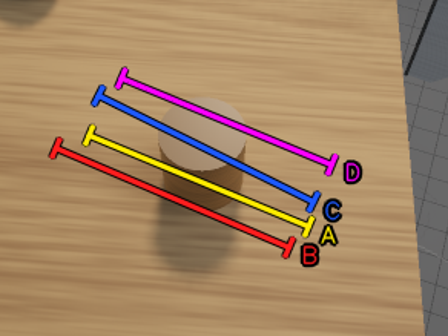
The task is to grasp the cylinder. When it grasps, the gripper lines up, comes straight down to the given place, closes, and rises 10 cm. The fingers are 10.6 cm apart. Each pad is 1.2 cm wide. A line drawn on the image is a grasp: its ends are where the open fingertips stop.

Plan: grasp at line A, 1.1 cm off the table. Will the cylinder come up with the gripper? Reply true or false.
true
